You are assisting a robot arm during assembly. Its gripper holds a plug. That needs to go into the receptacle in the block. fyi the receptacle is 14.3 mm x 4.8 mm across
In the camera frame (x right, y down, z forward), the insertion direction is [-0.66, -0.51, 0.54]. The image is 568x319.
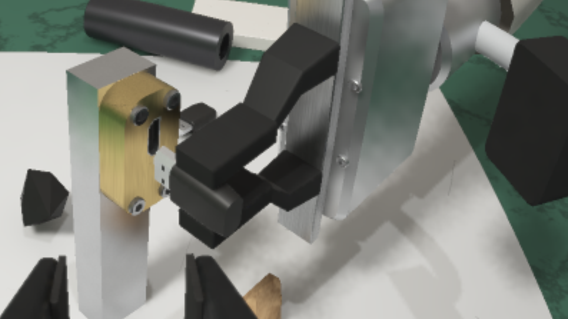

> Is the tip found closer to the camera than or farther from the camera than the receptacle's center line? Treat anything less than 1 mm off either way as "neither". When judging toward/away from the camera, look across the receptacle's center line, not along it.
closer
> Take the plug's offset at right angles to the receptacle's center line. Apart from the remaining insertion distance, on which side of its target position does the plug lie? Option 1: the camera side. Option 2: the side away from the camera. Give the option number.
1
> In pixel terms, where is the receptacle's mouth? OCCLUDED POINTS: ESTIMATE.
(153, 137)
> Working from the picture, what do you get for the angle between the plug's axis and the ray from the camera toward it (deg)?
59
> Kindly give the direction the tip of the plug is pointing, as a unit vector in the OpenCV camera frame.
[-0.68, -0.54, 0.49]
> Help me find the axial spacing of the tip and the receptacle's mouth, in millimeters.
12.1
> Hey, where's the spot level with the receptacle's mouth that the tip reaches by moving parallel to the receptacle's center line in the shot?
(133, 147)
